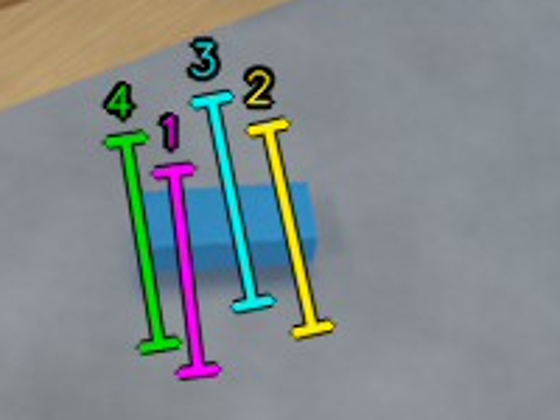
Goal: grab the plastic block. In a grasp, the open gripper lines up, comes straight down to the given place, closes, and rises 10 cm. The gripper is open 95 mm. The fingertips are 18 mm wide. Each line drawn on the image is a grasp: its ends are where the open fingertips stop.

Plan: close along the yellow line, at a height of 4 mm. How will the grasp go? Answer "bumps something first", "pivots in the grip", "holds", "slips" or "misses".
holds
